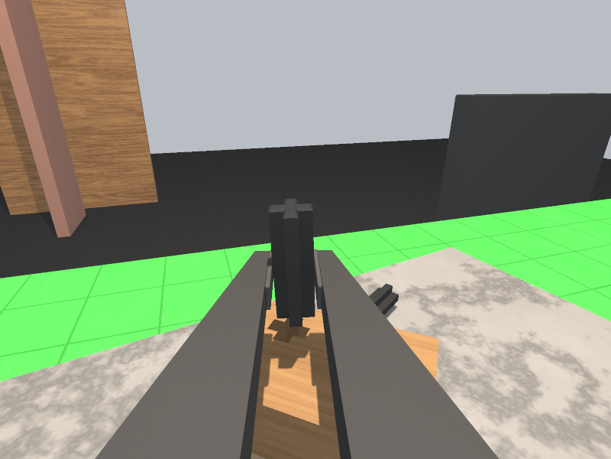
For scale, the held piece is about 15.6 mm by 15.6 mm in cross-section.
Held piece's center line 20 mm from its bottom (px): [294, 275]
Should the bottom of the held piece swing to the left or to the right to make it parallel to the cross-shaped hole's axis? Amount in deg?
2 deg left
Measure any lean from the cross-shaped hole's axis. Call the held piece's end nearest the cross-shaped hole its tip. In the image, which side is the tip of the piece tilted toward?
Right
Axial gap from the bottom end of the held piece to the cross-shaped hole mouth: 11.9 mm
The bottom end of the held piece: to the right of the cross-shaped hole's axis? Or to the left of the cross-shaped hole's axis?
Right
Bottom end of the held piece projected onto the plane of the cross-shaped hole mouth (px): [296, 337]
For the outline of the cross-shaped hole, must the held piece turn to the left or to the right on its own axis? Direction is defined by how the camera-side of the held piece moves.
Left
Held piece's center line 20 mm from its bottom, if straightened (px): [295, 273]
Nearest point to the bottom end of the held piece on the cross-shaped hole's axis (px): [288, 306]
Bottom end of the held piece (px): [296, 315]
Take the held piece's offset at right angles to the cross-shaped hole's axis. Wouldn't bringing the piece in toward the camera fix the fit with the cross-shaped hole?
No
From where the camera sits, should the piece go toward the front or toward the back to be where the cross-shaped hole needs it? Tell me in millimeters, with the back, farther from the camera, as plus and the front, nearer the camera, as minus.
+6.4 mm
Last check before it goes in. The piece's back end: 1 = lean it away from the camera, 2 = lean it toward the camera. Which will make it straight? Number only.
1
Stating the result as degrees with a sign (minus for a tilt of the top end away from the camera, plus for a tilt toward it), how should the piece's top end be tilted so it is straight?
-5°
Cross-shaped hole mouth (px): [288, 328]
